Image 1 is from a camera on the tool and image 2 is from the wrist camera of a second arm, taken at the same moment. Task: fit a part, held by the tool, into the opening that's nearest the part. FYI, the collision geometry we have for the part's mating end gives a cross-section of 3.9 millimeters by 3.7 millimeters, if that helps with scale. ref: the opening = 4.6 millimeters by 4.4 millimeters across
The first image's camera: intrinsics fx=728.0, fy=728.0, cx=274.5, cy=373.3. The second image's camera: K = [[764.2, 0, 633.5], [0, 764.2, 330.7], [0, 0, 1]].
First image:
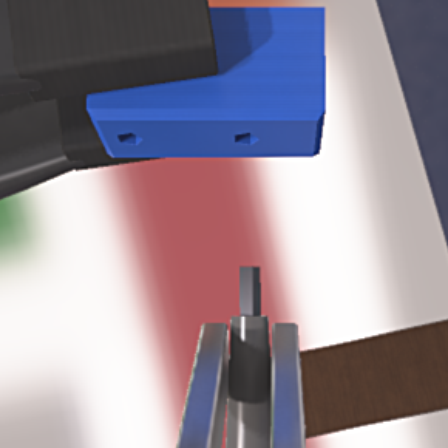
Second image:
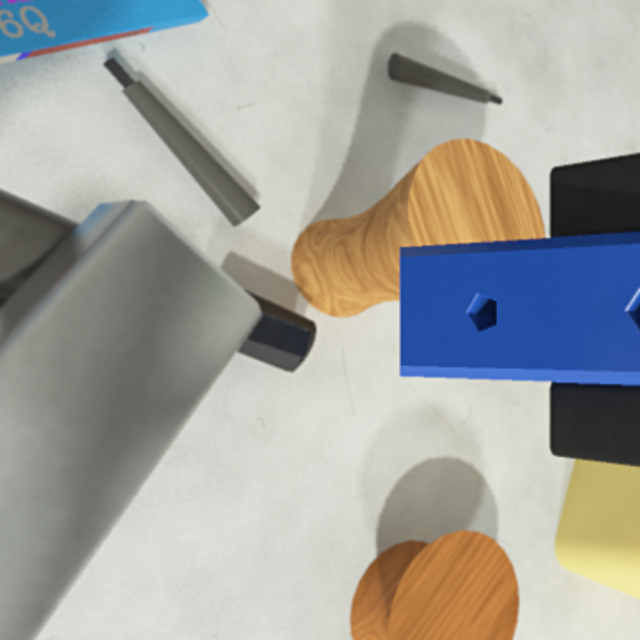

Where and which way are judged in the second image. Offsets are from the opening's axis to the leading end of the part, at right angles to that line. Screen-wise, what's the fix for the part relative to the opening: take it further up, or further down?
Take it further up on the screen.
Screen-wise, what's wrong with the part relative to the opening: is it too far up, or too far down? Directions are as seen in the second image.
It's too far down on the screen.
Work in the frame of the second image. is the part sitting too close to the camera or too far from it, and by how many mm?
too far from the camera, 1 mm
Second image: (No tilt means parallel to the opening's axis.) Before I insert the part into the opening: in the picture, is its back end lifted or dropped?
Lifted
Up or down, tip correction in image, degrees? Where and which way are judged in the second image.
Up 16.9°
